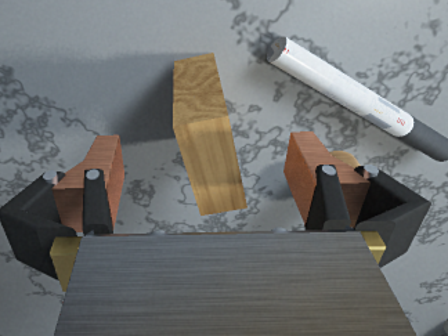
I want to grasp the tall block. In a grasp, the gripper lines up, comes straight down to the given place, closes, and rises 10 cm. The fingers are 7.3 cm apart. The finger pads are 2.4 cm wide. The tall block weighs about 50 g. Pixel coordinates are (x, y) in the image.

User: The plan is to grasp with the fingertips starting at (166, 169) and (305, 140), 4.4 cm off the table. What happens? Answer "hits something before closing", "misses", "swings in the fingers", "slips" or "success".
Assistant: success
